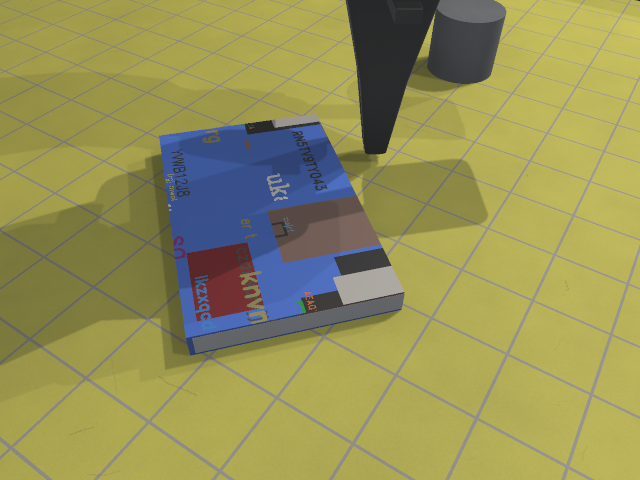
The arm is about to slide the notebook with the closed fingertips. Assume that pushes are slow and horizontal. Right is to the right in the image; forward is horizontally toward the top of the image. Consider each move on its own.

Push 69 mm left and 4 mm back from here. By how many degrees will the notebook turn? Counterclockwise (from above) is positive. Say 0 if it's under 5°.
31

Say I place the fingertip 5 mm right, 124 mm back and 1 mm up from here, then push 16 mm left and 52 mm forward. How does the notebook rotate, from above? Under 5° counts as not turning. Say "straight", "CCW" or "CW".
CCW

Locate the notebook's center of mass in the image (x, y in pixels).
(265, 211)

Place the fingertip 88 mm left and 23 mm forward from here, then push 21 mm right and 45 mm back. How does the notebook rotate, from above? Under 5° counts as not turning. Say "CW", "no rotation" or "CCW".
no rotation

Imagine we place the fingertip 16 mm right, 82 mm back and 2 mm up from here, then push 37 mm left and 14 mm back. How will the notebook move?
It slides, and turns clockwise by about 15° (seen from above).

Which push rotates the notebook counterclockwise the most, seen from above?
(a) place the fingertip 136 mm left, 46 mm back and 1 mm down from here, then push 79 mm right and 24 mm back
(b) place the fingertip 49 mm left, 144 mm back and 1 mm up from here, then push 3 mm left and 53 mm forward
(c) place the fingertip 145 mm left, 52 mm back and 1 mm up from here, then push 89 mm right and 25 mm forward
(a)
